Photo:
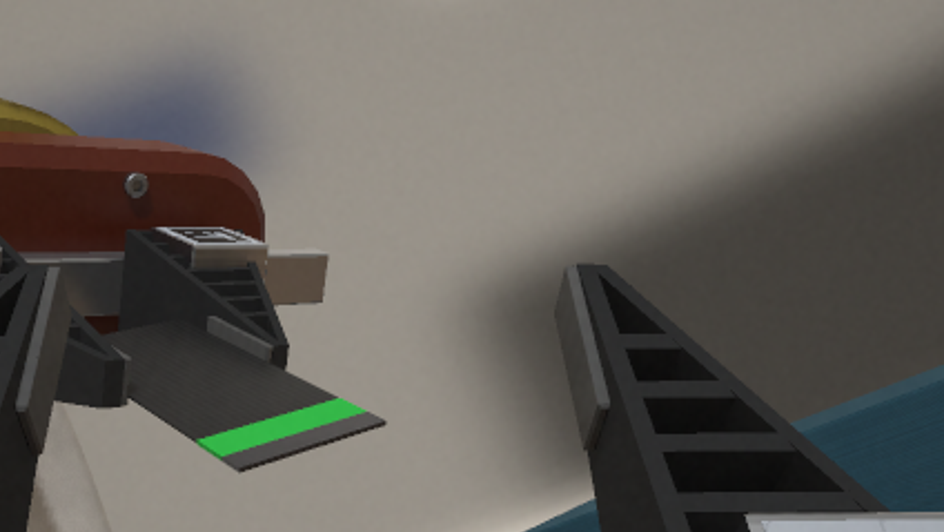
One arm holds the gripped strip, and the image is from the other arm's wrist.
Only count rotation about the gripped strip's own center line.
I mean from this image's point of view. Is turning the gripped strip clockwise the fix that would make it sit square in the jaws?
Yes

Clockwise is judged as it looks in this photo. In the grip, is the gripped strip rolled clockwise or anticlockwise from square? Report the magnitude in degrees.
Anticlockwise, 8°
